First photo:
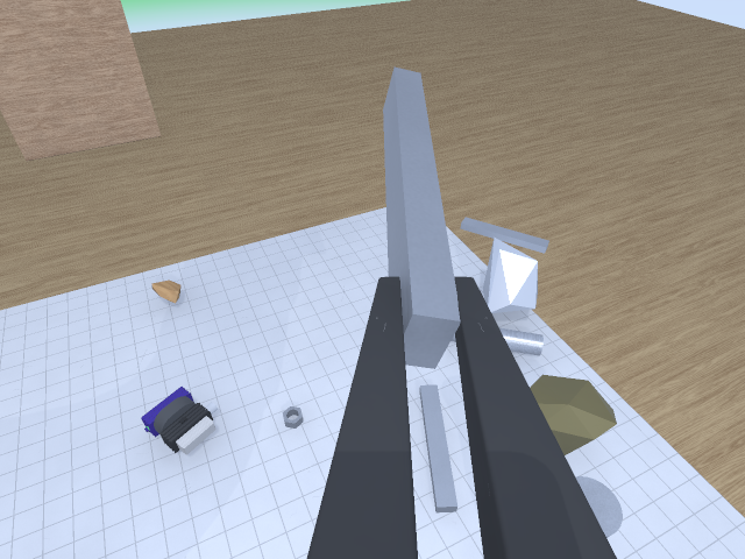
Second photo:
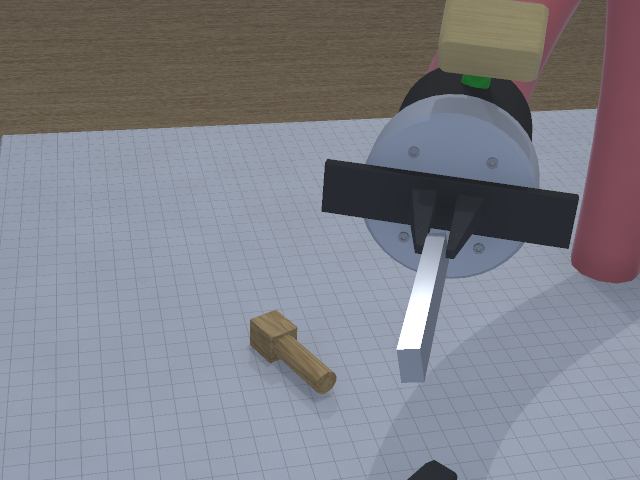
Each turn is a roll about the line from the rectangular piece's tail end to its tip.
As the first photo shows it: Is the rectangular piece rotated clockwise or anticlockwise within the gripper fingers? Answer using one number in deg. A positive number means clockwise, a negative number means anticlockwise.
13.0
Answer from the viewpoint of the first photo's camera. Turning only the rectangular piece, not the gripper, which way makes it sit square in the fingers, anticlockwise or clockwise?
anticlockwise
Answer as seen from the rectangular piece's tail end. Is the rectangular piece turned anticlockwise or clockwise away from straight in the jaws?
clockwise
